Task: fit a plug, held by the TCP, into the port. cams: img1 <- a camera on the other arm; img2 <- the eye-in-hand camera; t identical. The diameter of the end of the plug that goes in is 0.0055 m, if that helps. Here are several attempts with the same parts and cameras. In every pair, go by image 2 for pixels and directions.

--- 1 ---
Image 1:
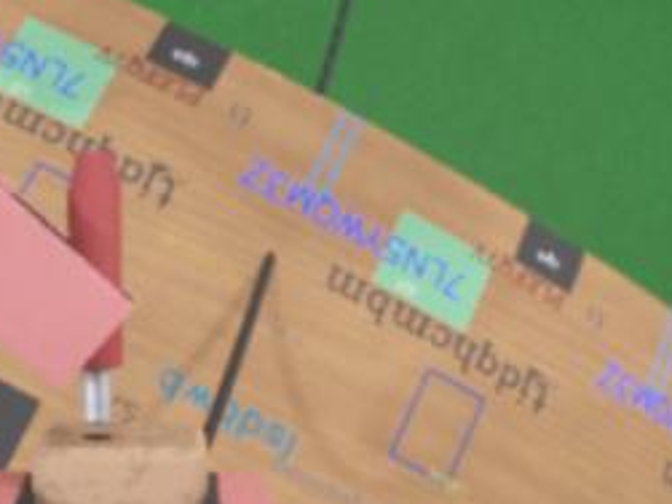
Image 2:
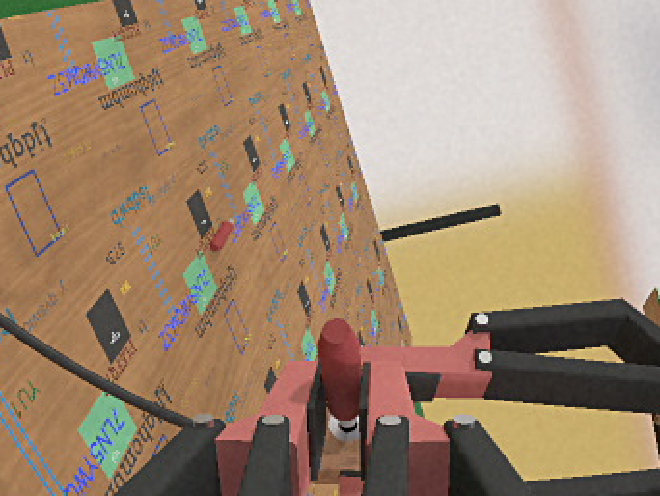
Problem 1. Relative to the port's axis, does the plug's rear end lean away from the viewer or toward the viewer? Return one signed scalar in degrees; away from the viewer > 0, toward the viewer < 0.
0

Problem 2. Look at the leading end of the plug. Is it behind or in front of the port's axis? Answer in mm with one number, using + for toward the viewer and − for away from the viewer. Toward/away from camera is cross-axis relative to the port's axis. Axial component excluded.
0.0

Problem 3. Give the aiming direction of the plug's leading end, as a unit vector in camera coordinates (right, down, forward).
[0.00, 0.57, 0.82]

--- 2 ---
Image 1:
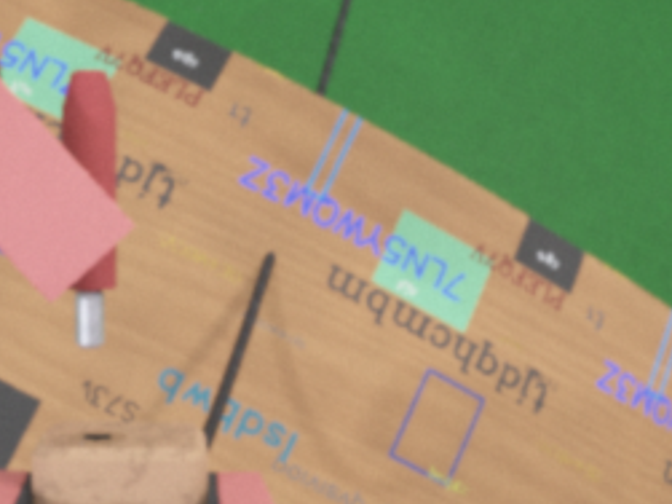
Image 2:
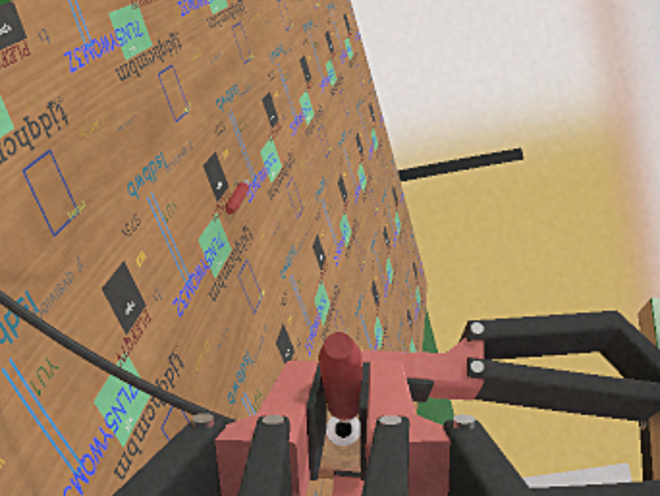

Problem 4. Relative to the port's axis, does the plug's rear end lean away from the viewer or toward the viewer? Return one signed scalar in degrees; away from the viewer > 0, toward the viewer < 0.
0

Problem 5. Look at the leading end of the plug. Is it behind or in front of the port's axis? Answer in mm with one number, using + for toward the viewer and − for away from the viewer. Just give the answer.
1.4

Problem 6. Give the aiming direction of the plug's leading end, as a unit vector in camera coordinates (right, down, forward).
[-0.02, 0.48, 0.88]
